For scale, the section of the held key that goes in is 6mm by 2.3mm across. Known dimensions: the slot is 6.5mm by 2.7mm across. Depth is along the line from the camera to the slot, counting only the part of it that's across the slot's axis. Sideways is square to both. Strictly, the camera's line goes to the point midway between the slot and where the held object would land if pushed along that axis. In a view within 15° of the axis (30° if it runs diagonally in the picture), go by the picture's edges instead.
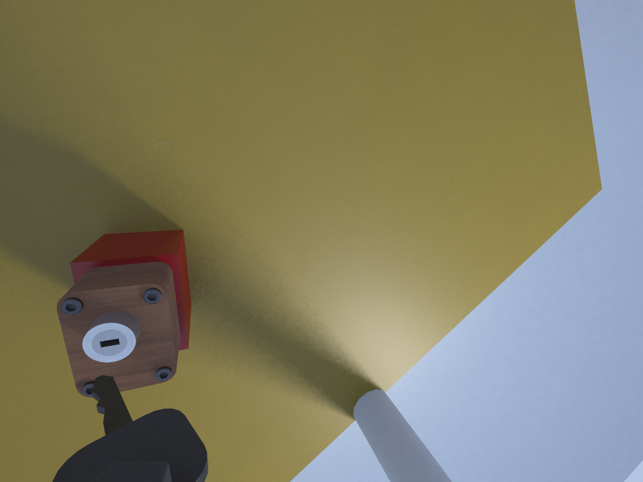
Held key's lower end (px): (99, 379)
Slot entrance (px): (109, 342)
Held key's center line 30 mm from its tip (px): (124, 443)
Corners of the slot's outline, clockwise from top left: (99, 341), (118, 338), (119, 344), (100, 347)
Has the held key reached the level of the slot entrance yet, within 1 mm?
No
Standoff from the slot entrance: 31 mm
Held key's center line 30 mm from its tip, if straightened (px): (57, 473)
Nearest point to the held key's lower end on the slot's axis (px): (82, 400)
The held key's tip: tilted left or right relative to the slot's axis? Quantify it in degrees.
Left, 20°
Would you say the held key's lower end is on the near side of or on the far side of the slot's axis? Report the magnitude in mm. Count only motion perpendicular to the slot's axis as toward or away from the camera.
Near side, 8 mm
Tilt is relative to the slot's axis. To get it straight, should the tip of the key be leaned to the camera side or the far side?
Lean it 13° to the camera side.
